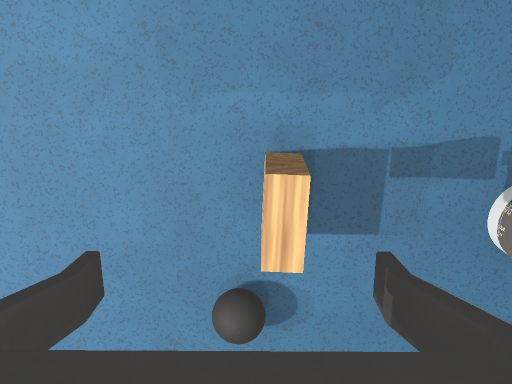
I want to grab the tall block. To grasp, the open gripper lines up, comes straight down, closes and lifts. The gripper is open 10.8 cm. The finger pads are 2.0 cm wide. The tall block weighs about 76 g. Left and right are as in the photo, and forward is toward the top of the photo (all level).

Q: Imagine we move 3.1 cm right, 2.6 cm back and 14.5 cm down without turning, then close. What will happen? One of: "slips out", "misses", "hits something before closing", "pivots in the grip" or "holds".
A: holds

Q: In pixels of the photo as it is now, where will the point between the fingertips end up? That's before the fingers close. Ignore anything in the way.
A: [291, 215]

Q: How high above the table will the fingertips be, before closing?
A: 2.8 cm

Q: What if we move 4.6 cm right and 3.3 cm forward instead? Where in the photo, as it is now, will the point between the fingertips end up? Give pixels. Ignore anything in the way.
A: [361, 195]

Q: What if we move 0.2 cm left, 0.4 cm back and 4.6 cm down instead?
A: [239, 238]
